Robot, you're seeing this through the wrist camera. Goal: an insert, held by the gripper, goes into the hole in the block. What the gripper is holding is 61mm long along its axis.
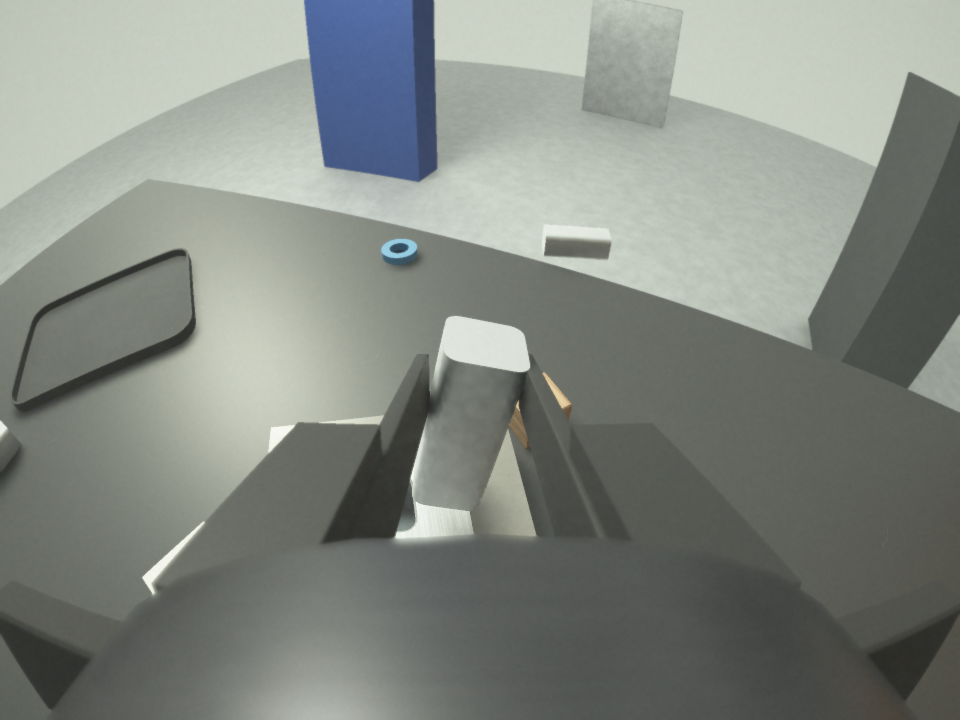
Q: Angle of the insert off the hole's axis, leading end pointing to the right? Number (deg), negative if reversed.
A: -14.8
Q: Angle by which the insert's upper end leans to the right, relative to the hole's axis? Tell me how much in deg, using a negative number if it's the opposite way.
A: +14.8
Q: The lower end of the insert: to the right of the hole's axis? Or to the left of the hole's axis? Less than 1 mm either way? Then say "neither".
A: right
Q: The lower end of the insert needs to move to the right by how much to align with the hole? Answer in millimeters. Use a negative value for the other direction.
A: -25.8
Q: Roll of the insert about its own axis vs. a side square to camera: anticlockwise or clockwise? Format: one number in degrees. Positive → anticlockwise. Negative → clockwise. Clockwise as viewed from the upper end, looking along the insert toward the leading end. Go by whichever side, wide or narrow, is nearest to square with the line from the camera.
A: +10.3
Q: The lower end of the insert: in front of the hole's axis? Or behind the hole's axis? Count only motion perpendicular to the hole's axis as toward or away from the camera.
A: in front
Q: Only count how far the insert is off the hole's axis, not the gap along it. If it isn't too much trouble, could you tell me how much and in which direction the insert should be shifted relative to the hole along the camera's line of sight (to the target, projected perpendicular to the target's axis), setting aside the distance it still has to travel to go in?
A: 7.5 mm away from the camera
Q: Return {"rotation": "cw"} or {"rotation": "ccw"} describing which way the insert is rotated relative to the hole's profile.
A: {"rotation": "cw"}
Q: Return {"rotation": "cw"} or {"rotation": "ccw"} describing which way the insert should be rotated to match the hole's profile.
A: {"rotation": "ccw"}
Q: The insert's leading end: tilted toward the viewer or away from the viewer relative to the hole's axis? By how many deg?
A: toward, 8.2°
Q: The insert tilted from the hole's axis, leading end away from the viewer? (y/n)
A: no
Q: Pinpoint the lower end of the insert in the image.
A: [446, 482]
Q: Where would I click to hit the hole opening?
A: [383, 504]
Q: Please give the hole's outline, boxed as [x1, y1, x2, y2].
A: [352, 475, 416, 534]
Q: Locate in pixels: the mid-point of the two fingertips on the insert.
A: [474, 380]
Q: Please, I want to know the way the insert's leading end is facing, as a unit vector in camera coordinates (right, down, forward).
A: [-0.23, 0.81, 0.54]
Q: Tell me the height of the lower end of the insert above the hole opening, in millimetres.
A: 21.7 mm
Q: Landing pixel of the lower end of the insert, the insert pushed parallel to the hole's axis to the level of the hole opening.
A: [448, 508]
